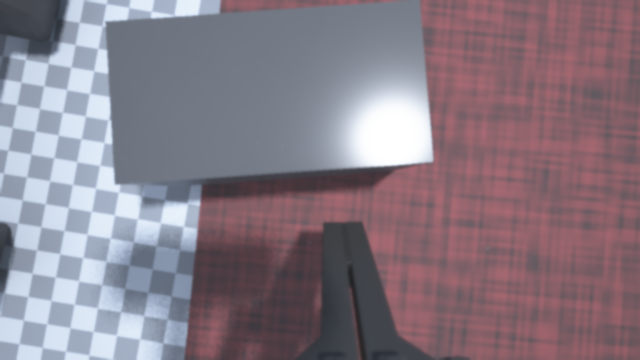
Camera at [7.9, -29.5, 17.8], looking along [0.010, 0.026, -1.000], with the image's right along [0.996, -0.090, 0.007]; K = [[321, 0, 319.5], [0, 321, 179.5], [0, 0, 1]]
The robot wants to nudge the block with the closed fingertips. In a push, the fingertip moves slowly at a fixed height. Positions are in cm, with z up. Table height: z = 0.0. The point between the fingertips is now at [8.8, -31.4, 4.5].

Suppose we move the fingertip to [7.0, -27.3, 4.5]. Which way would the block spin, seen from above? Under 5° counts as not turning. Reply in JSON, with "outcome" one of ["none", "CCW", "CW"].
{"outcome": "none"}

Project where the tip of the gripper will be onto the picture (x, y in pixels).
[291, 137]

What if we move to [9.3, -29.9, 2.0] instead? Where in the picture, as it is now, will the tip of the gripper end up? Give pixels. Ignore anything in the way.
[347, 194]

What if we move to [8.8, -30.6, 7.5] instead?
[347, 219]

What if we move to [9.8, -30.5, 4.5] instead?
[365, 209]

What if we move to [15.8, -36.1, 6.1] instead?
[551, 350]

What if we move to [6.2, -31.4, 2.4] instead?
[285, 231]
